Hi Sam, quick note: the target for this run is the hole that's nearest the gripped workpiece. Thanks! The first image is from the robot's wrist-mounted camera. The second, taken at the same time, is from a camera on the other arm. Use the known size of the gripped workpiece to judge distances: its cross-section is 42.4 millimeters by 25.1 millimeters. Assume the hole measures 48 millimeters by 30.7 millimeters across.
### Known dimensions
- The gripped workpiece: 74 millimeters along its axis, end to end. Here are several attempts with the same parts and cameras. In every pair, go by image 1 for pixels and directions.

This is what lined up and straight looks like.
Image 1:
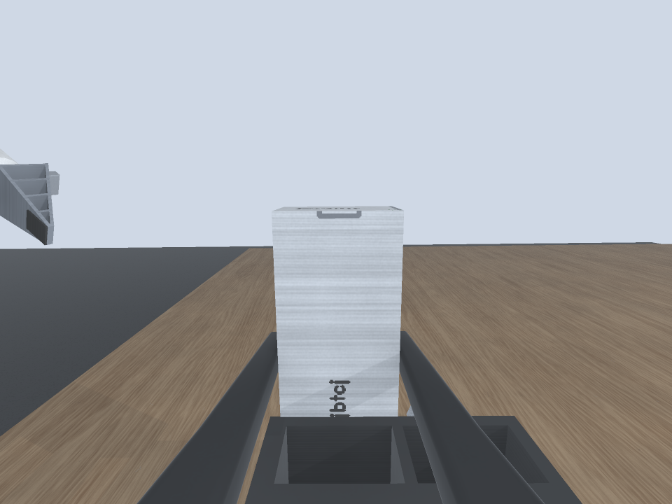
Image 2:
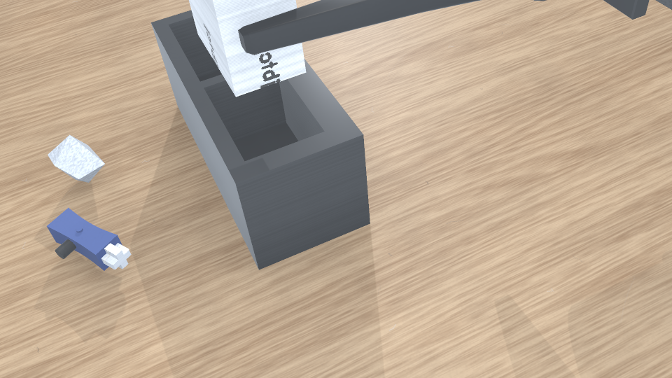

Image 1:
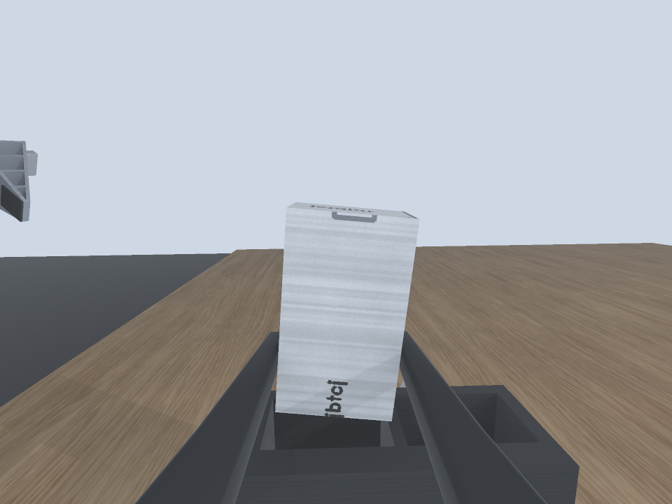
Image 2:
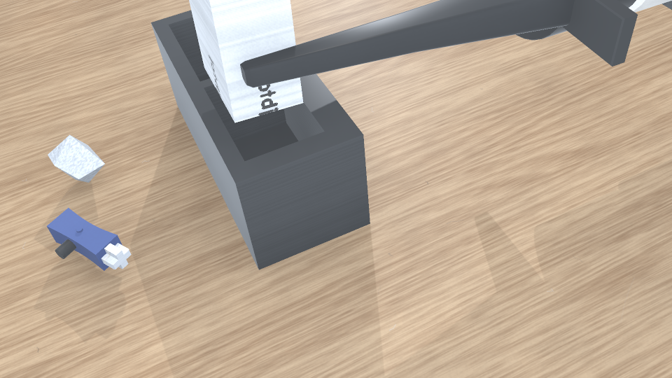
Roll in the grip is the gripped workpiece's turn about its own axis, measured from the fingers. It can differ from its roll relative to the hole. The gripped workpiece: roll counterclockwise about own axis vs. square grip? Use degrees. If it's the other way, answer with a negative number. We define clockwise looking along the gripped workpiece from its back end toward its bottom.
0
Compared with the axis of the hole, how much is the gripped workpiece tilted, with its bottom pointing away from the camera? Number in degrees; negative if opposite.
+3
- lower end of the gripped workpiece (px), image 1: (333, 395)
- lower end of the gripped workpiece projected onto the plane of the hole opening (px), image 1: (334, 417)
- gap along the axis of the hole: 10.0 mm

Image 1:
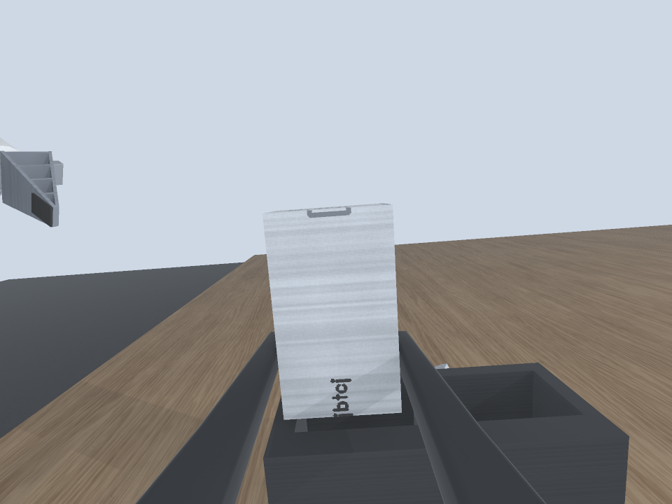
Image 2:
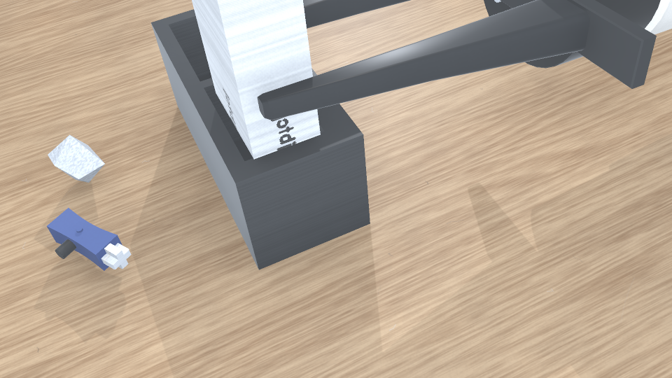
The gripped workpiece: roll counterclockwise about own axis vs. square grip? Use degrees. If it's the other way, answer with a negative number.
0
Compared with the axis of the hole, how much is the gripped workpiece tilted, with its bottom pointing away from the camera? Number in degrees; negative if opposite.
0
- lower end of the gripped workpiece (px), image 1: (342, 396)
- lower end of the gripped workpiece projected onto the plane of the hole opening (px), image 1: (342, 402)
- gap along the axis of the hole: 2.9 mm
